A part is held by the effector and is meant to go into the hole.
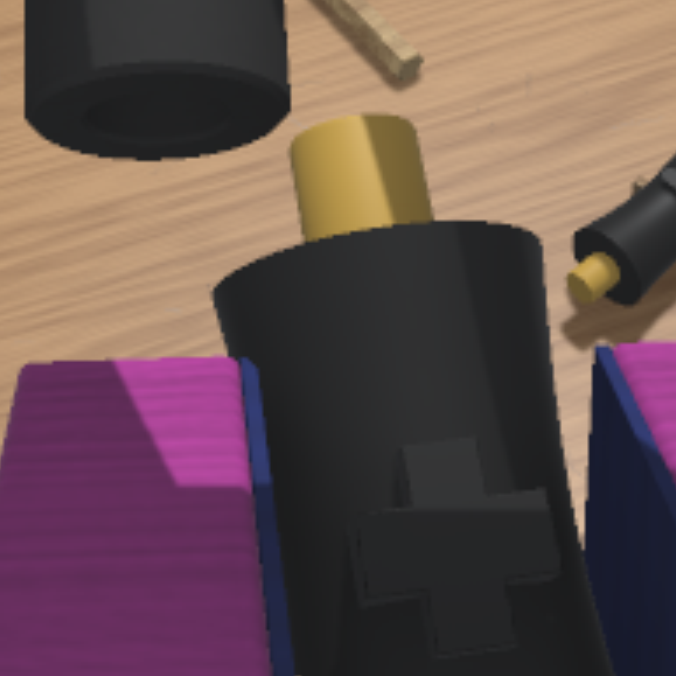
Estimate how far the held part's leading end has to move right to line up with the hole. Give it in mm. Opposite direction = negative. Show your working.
Tip at (351, 136), hole at (158, 119)
Gap along the axis ≈ 1.9 mm
Pushed straight in, it lands at (348, 100)
Its miss has a component of 191.2 px right
Scale that way ≈ 20.27 px/mm
Offset = 191.2 / 20.27 = 9.4 mm
Answer: -9.4
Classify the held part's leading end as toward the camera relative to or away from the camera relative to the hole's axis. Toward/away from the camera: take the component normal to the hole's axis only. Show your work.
Tip at (351, 136), hole at (158, 119)
Gap along the axis ≈ 1.9 mm
Pushed straight in, it lands at (348, 100)
Its miss has a component of 9.5 px toward the camera
Scale that way ≈ 7.11 px/mm
Offset = 9.5 / 7.11 = 1.3 mm
Answer: Toward
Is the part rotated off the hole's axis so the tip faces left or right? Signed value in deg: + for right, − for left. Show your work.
Tip at (351, 136)
20 mm back along its center line: (430, 573)
If it were straight, that would be at (387, 577)
The difference has a component of 43.8 px right
At about 23.21 px/mm, that's 43.8 / 23.21 = 1.9 mm
Its tail end leans asin(1.9 / 20) = 5° that way, so its tip points left
Answer: -5
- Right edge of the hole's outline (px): (229, 115)
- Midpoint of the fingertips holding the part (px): (421, 527)
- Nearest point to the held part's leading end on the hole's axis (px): (159, 155)
